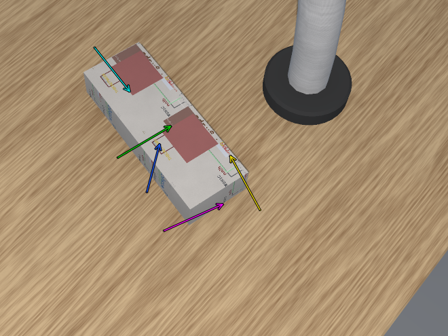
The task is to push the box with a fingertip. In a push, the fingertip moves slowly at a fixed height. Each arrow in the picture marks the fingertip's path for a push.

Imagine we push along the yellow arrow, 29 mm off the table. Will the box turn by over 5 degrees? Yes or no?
Yes

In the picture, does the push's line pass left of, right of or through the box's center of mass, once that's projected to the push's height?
Right of it

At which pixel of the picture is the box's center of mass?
(163, 129)

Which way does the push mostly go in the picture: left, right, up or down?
up

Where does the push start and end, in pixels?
From (260, 210) to (230, 156)
